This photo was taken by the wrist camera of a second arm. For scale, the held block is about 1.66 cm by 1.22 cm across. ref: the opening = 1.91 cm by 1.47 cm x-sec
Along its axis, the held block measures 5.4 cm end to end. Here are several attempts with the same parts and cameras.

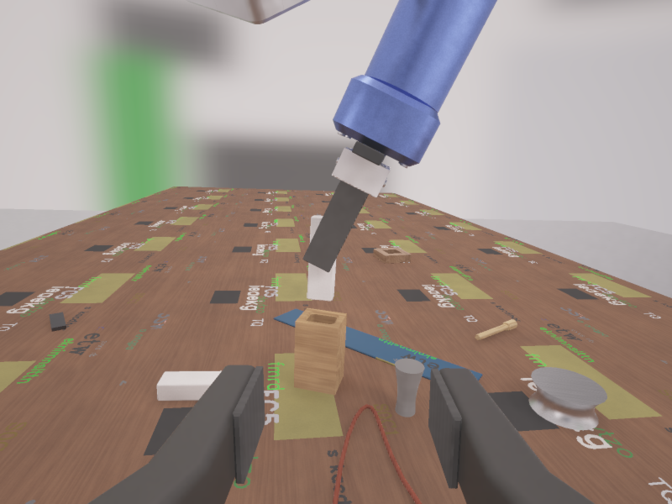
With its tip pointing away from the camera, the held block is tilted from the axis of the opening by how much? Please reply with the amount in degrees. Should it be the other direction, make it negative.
-3
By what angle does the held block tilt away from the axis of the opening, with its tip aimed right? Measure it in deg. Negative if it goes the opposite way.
-1
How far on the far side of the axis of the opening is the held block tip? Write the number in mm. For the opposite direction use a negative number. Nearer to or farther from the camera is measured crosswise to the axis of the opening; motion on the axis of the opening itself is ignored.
-3.5
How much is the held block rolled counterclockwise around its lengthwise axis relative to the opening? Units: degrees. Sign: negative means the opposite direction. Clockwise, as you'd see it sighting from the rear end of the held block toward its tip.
+7
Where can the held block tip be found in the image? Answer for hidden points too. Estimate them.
(320, 297)
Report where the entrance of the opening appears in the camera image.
(321, 317)
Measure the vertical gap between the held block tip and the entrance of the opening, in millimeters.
15.7 mm

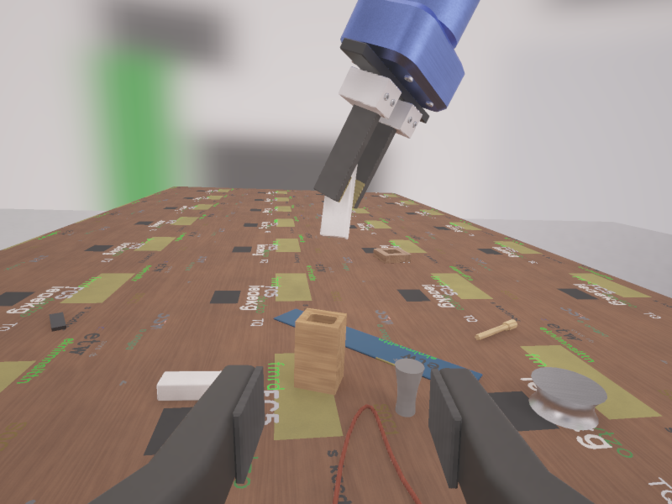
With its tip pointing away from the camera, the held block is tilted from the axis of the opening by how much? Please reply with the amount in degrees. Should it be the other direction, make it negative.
-16
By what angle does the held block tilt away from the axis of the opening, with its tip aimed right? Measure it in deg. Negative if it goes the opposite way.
-5
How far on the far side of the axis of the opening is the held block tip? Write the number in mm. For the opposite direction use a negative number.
-3.7
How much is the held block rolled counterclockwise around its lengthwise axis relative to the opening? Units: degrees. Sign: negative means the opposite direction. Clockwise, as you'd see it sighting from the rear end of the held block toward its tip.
+1
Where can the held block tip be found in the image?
(334, 237)
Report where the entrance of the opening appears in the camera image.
(321, 317)
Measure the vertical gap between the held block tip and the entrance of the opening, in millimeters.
57.0 mm

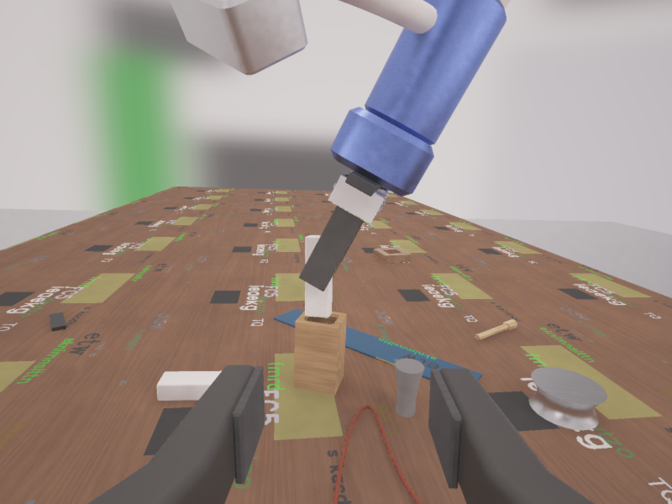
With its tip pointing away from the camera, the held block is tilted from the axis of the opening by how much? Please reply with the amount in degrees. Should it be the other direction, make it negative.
-7
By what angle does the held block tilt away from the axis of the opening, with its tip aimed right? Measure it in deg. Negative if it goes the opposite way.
+1
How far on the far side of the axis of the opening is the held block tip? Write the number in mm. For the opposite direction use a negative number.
+0.3
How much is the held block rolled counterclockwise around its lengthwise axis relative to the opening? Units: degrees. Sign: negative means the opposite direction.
+4
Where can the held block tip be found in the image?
(318, 314)
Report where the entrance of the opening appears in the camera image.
(321, 317)
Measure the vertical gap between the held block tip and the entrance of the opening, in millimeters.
1.7 mm

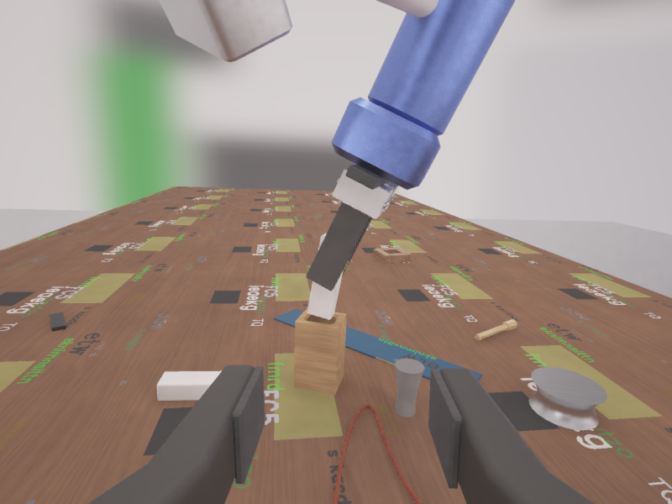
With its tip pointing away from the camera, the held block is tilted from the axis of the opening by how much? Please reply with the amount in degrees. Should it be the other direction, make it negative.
+2
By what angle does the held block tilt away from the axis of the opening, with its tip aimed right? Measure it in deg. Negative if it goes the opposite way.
-8
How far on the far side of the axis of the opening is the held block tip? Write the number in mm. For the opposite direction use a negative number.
-3.3
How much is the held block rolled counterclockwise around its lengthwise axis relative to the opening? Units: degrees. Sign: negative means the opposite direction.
0
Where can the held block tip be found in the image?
(320, 313)
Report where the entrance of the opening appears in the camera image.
(321, 317)
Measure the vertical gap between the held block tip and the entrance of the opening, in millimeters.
4.1 mm

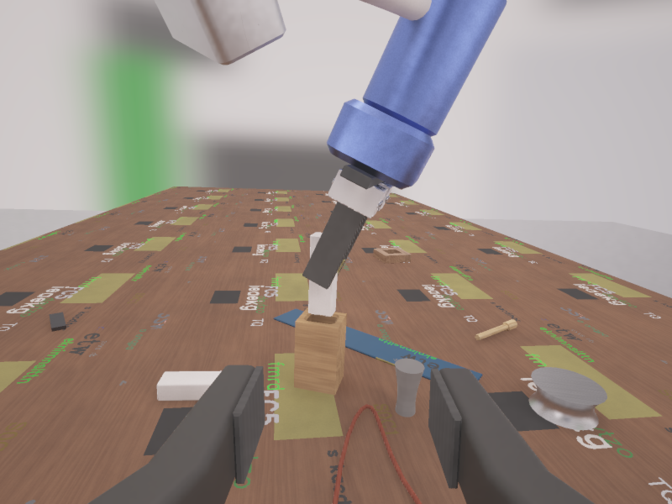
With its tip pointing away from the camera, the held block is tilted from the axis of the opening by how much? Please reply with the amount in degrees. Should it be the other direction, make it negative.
0
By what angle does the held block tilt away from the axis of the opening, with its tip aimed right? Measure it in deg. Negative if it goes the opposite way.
0
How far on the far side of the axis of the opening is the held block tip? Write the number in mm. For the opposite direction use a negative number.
0.0
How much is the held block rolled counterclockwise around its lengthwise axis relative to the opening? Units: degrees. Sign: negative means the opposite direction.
0
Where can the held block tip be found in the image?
(322, 312)
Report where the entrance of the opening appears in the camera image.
(321, 317)
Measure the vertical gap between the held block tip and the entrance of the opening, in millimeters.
3.9 mm

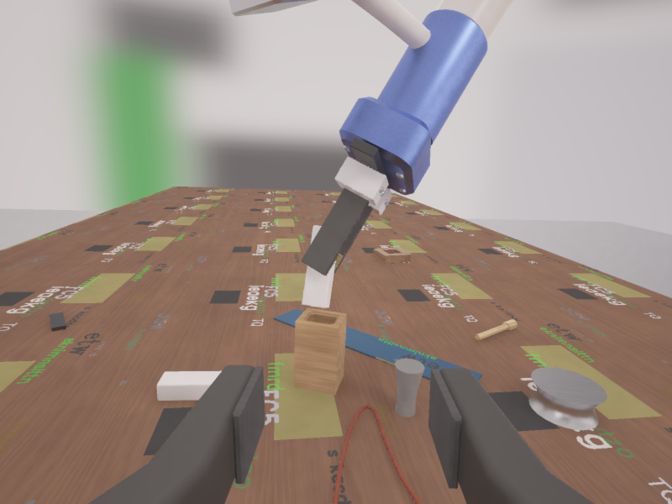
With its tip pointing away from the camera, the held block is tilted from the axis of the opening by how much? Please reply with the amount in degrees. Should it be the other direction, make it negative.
-19
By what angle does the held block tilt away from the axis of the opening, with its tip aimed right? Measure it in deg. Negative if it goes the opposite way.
-6
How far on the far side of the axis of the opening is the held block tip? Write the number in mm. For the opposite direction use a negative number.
-2.0
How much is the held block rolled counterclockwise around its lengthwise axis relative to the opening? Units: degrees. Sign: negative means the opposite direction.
0
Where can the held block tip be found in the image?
(315, 306)
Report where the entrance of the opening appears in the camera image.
(321, 317)
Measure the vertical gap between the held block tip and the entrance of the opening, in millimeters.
8.7 mm

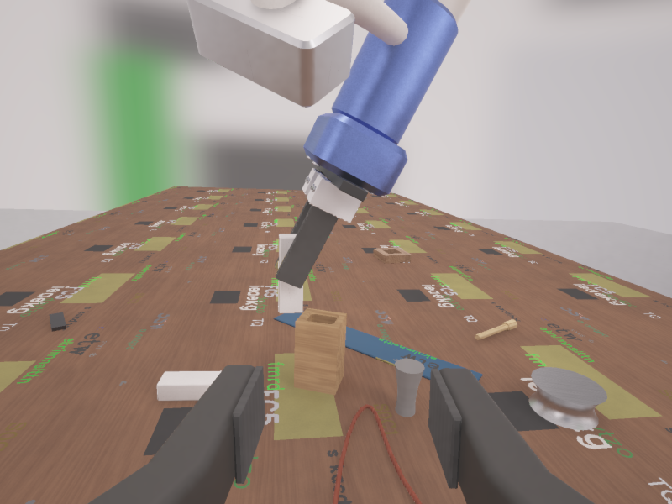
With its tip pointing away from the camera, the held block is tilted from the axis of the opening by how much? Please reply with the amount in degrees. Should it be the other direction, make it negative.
0
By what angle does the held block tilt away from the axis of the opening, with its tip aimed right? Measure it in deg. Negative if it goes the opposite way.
0
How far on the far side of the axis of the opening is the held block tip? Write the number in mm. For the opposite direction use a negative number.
+11.5
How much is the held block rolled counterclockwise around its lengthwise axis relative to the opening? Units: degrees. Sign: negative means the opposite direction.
+24
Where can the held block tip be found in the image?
(290, 310)
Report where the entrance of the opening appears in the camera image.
(321, 317)
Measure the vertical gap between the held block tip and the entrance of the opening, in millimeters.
0.2 mm

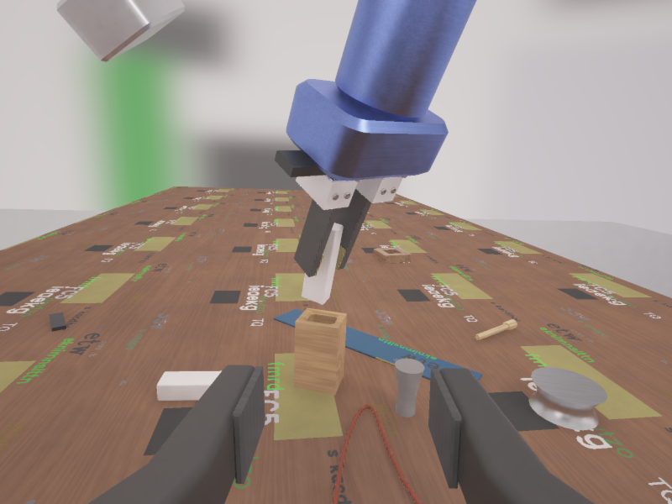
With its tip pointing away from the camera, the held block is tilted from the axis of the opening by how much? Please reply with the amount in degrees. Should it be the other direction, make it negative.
+11
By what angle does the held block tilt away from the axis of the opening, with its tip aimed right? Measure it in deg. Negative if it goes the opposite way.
-7
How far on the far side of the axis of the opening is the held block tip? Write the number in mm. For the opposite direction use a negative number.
+2.2
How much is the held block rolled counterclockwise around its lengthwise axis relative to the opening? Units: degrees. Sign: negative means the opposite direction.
-7
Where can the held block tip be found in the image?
(315, 297)
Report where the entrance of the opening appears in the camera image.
(321, 317)
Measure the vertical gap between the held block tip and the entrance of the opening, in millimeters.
13.7 mm
